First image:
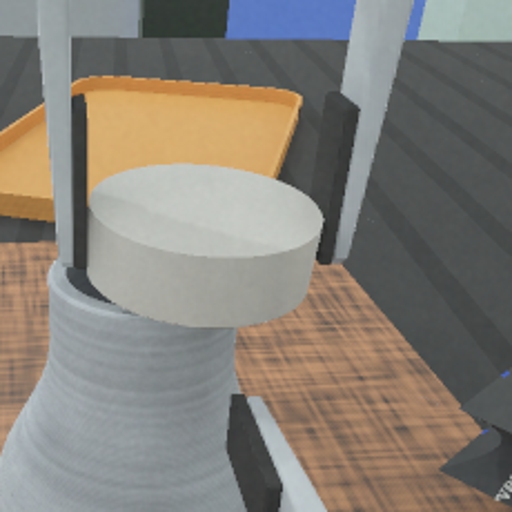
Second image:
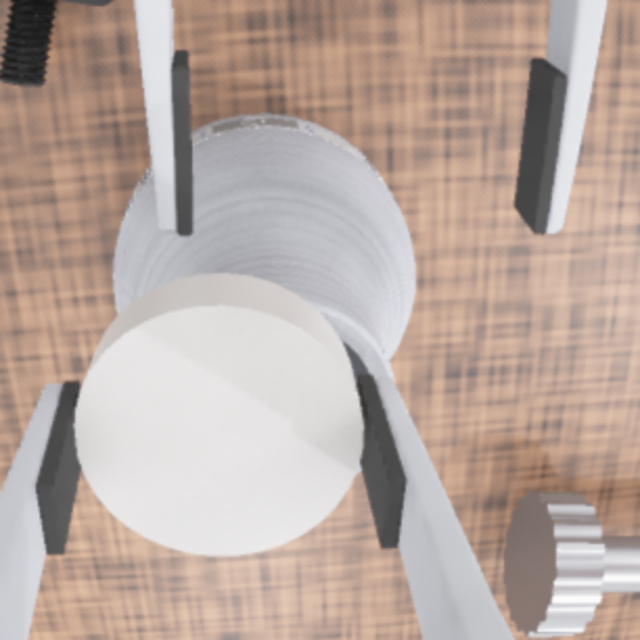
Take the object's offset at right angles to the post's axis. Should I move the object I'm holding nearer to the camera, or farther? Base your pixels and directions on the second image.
I should move it farther.
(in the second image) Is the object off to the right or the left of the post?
It's off to the left.
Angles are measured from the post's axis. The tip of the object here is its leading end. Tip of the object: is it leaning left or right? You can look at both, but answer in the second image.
Right.
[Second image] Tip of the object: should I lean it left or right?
Left.
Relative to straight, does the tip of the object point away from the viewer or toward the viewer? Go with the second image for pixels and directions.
away
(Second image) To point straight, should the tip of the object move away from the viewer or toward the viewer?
toward
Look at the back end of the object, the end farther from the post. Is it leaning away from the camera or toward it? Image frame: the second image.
Toward it
